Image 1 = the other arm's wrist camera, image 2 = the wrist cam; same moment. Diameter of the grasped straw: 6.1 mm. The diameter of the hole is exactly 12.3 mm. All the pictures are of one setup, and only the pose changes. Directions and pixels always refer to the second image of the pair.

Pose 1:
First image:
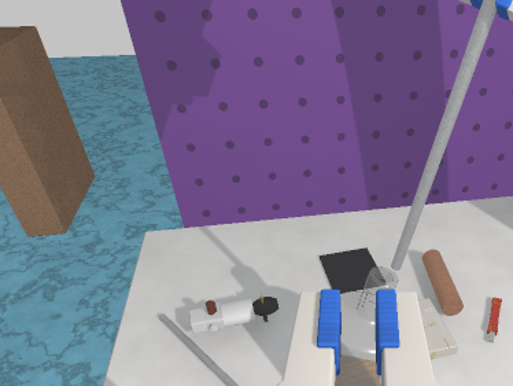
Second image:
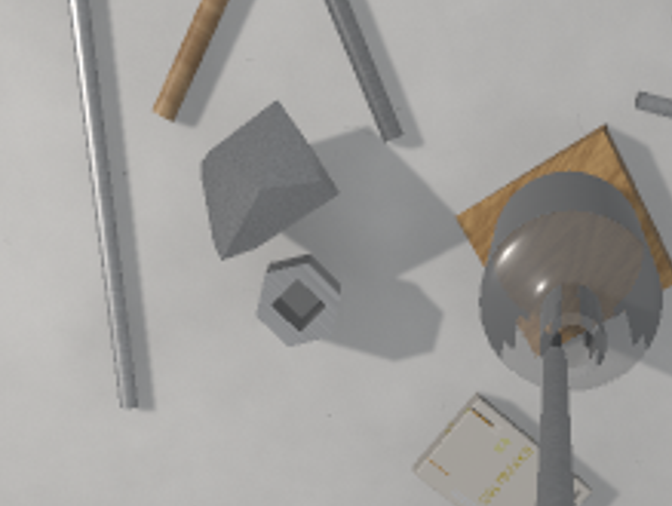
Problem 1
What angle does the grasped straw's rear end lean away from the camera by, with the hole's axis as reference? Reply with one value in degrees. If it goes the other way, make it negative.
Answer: -7.0
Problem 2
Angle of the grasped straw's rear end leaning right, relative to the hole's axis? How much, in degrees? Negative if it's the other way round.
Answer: 0.2
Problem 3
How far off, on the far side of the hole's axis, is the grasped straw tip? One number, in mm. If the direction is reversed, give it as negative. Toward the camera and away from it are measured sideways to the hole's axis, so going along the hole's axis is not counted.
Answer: -0.5
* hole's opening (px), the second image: (573, 346)
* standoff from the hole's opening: 10.6 mm

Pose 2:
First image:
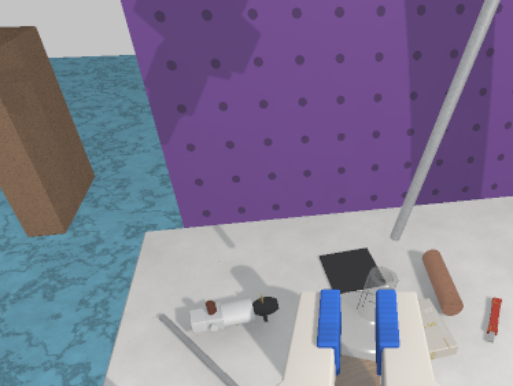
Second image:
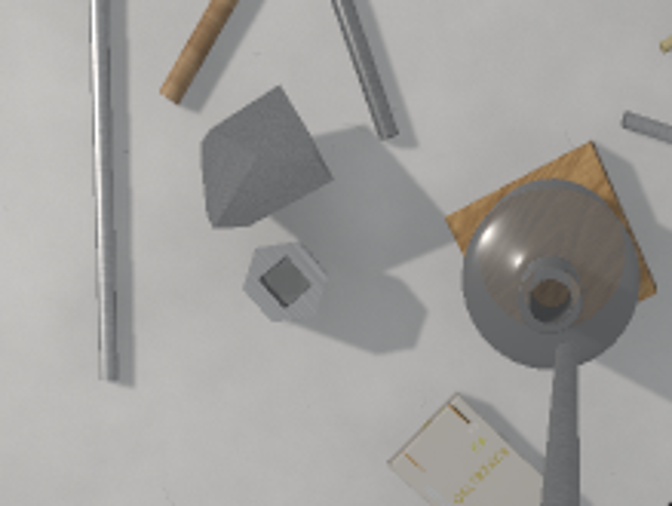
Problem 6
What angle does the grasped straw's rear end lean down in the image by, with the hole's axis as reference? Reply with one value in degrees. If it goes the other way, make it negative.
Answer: 0.5
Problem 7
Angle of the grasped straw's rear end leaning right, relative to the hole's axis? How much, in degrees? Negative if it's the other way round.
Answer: -1.2
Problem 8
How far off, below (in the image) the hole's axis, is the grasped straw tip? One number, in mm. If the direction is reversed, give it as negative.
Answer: 10.1
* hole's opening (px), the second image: (550, 301)
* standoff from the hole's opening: 21.2 mm

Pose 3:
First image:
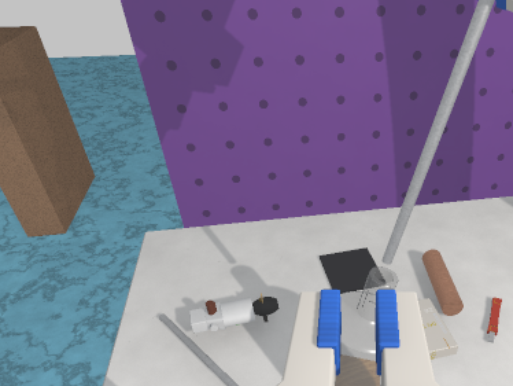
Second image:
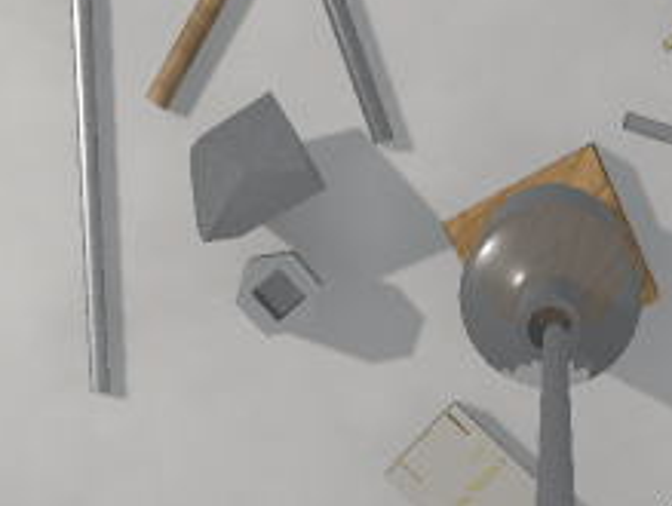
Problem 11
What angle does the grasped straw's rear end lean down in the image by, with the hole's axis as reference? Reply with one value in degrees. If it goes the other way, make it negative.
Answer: 0.1
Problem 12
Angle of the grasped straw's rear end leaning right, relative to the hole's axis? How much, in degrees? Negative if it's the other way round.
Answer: 0.0
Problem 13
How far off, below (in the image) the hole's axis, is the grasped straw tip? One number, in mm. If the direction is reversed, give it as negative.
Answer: -0.9
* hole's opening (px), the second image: (549, 329)
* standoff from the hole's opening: 11.3 mm

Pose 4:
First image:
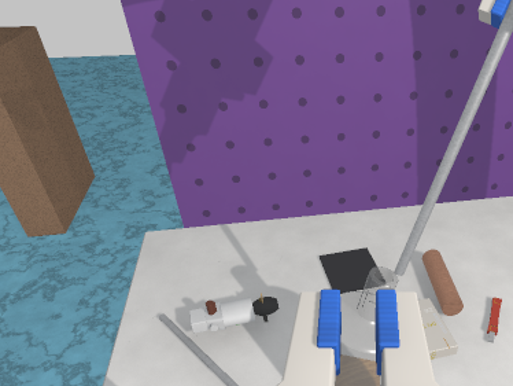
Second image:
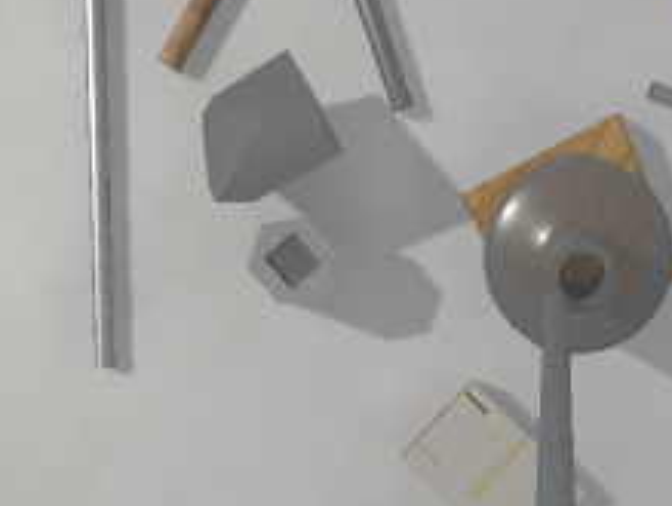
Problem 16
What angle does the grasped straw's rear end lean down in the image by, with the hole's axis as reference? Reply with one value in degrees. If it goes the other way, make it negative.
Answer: 6.0
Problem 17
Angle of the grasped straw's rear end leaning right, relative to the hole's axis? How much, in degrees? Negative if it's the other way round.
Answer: -0.1
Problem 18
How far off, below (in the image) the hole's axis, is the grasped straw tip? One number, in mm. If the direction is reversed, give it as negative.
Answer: 6.1
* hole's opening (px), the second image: (582, 276)
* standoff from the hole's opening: 2.9 mm
